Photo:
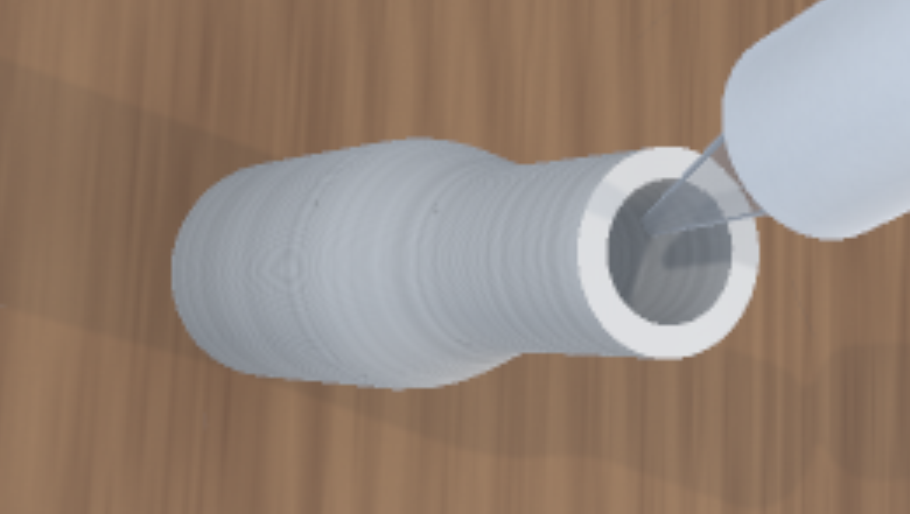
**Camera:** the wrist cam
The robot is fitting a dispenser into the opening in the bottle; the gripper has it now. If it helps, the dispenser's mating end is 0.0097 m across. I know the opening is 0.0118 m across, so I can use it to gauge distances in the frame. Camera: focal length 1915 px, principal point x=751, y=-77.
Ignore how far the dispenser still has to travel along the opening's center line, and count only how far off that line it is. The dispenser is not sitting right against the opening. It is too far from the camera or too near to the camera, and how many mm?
Too near to the camera, by 1.7 mm.

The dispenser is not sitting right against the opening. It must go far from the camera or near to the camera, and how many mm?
Far from the camera, by 1.7 mm.

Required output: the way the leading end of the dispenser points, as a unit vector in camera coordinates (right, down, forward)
[-0.50, 0.38, 0.78]

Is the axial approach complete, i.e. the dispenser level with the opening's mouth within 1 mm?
Yes

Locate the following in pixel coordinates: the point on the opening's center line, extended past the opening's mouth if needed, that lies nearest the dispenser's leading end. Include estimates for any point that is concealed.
x=673, y=251

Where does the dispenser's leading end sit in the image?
x=653, y=223

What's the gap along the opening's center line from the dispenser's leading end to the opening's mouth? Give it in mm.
0.4 mm

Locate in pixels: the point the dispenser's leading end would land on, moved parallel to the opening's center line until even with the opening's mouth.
x=651, y=223

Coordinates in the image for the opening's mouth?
x=670, y=251

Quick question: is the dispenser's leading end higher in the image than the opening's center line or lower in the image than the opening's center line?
Higher

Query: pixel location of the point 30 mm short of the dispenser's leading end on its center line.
x=856, y=110

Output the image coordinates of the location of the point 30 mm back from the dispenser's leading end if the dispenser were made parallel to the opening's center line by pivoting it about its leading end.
x=872, y=209
